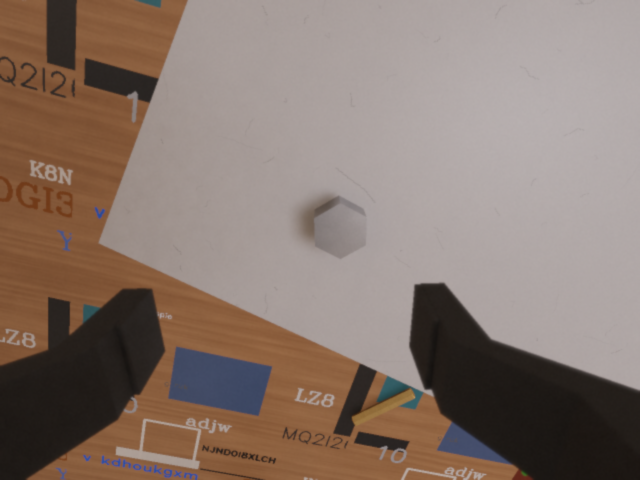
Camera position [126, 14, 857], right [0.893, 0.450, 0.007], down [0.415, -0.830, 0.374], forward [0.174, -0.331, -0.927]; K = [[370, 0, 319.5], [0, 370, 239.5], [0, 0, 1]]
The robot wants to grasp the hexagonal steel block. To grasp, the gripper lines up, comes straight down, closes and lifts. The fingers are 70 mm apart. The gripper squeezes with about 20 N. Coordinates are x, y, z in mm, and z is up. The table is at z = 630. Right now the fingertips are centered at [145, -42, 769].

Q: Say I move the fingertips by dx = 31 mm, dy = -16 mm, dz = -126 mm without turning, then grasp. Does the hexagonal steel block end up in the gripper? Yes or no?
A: Yes
